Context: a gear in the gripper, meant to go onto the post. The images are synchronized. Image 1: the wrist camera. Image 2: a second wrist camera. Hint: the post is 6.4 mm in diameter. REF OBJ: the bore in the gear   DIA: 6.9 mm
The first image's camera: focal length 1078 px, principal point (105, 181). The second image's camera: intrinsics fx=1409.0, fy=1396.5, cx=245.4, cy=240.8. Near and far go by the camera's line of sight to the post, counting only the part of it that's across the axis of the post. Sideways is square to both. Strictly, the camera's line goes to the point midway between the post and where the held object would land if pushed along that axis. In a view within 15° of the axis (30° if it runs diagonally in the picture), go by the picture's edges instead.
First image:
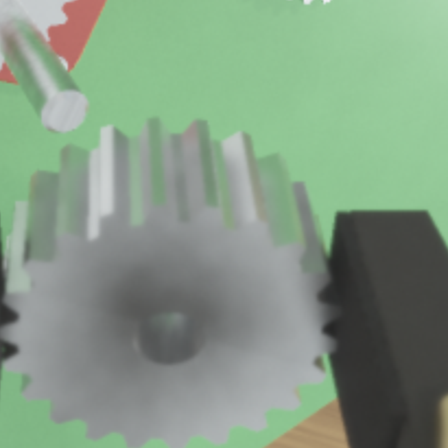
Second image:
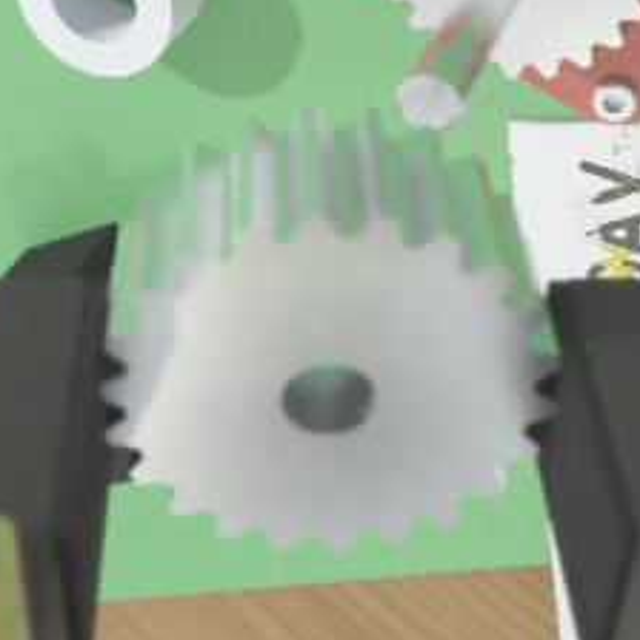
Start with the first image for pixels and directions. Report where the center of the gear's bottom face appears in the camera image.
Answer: (163, 246)
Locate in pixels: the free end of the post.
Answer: (67, 115)
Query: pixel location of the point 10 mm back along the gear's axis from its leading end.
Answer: (167, 312)
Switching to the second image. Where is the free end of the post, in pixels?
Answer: (425, 109)
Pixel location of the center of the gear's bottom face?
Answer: (320, 281)
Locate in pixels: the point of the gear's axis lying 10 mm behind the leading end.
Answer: (326, 365)
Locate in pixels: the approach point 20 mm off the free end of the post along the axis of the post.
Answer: (361, 222)
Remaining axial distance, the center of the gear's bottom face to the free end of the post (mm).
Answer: 28 mm
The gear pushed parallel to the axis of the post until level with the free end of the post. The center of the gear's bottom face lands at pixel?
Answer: (416, 115)
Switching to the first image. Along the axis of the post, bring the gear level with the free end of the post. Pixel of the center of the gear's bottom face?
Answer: (73, 108)
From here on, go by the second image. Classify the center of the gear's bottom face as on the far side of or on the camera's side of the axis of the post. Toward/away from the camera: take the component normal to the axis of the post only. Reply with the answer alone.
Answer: Far side
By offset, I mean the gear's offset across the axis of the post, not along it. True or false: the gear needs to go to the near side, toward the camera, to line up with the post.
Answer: True
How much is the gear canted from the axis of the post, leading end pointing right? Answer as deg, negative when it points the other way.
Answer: -20
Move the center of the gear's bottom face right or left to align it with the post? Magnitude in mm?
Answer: 0 mm
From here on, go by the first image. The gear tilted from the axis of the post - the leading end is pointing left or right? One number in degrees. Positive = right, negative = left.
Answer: +19
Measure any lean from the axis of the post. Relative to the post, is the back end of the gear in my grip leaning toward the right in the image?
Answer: No
